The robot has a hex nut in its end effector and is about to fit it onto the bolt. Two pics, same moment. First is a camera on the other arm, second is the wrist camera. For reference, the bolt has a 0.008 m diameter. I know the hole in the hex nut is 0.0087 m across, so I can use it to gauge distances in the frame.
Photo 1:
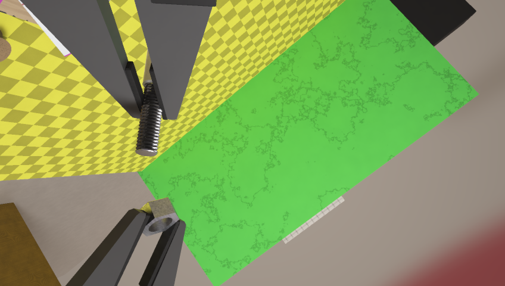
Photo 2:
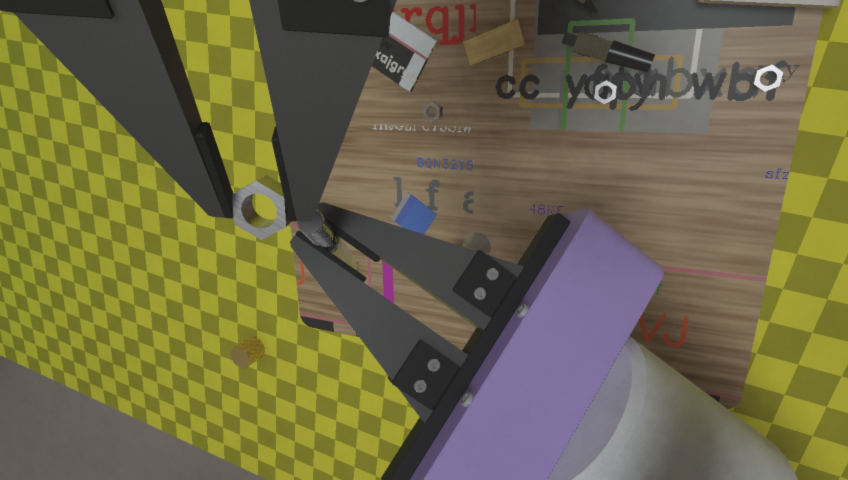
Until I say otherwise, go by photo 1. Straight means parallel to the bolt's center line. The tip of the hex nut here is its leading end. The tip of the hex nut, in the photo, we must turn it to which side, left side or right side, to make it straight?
right
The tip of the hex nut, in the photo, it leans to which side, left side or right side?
left
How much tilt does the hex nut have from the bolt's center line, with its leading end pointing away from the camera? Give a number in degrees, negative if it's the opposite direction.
22
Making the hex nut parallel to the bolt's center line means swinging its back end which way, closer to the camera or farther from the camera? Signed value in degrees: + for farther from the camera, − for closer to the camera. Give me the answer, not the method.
22
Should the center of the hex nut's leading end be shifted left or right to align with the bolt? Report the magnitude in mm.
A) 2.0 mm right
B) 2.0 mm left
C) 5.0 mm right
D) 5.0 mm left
D
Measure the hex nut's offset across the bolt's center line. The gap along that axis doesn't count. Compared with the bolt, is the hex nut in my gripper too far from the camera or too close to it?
It's too far from the camera.
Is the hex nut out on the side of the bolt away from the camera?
Yes
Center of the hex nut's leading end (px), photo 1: (154, 208)
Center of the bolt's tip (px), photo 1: (146, 153)
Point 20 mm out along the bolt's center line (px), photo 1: (139, 208)
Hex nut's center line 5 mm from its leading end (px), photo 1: (158, 220)
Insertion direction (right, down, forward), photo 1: [0.01, -0.94, 0.34]
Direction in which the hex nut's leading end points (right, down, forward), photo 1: [-0.50, -0.74, 0.46]
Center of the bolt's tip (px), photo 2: (310, 221)
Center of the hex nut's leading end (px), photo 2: (269, 203)
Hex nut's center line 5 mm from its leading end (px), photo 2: (261, 208)
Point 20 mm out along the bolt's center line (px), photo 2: (294, 202)
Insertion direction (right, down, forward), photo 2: [-0.02, 0.20, 0.98]
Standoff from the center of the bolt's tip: 19.4 mm
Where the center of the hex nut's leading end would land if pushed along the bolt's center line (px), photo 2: (287, 221)
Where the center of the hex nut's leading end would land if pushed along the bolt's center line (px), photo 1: (159, 157)
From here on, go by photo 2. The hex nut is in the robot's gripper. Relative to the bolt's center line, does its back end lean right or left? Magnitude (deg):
Left, 5°
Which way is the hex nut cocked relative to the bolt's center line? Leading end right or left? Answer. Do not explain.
Right
